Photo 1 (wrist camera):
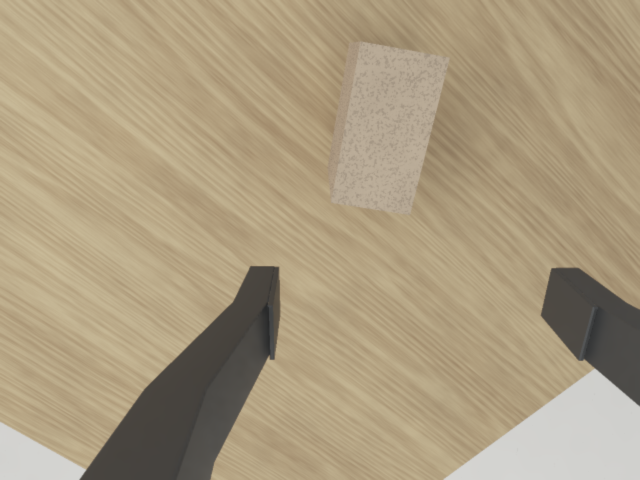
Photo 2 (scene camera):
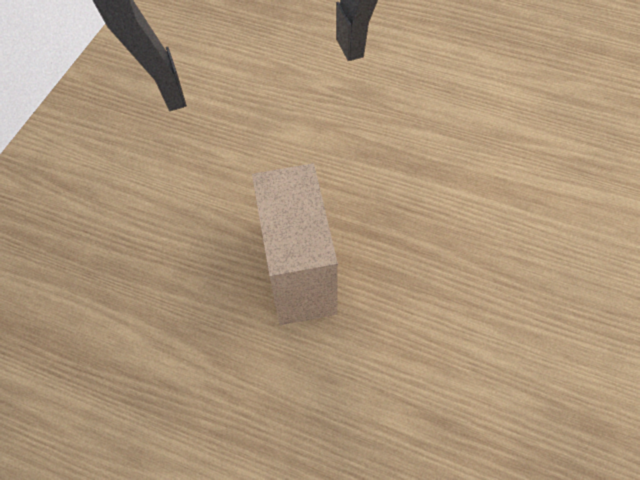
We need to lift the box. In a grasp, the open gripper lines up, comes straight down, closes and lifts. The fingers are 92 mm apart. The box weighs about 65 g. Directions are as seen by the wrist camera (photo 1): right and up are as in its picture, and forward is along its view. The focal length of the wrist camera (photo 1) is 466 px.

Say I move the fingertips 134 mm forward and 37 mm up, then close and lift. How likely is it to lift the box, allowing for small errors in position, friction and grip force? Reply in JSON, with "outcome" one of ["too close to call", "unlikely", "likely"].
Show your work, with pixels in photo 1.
Open fingertips: (297, 208) and (442, 209)
Their height above the table: 31 mm
Way in: clear.
Between the pads: nothing. They close 3 mm to the side of it.
Answer: {"outcome": "unlikely"}

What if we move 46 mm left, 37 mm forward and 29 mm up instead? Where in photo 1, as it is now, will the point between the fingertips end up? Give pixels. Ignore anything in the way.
(287, 214)

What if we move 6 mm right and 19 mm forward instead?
(417, 287)

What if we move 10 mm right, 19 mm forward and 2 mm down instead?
(429, 292)

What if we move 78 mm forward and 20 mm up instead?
(382, 235)
